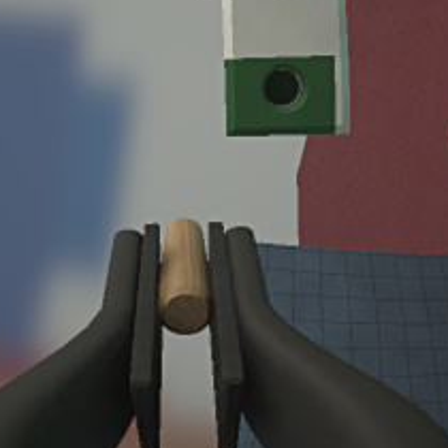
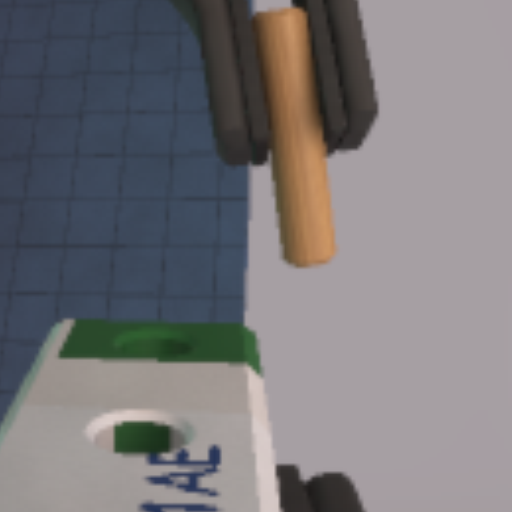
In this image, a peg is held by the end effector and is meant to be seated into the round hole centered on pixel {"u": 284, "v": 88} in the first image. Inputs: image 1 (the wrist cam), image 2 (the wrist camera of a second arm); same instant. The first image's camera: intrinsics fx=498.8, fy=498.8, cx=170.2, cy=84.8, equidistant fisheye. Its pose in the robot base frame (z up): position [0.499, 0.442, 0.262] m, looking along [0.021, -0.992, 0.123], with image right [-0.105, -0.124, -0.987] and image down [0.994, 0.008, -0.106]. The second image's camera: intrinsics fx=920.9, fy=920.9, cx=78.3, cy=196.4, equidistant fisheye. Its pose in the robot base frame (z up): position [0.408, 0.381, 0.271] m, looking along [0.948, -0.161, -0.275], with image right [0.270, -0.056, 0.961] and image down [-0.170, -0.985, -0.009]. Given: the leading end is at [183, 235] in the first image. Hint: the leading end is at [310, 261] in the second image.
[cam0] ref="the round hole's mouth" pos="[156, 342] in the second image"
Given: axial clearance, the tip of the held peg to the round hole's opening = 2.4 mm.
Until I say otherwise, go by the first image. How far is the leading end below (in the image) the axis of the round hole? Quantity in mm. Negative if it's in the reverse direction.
28

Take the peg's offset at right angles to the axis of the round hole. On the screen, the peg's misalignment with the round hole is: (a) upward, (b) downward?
(b) downward

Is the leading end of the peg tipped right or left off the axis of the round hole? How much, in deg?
Left, 9°

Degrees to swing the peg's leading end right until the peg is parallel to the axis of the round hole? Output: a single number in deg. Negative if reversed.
9

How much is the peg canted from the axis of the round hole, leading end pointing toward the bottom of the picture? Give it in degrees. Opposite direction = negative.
0
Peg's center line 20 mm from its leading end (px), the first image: [184, 274]
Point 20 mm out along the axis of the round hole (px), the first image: [291, 89]
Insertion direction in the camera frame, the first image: [0.18, 0.00, 0.98]
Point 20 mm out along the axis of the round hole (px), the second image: [158, 154]
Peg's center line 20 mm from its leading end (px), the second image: [291, 112]
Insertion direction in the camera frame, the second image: [0.01, 0.98, 0.18]
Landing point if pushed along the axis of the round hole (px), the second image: [309, 278]
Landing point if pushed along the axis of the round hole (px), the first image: [185, 231]
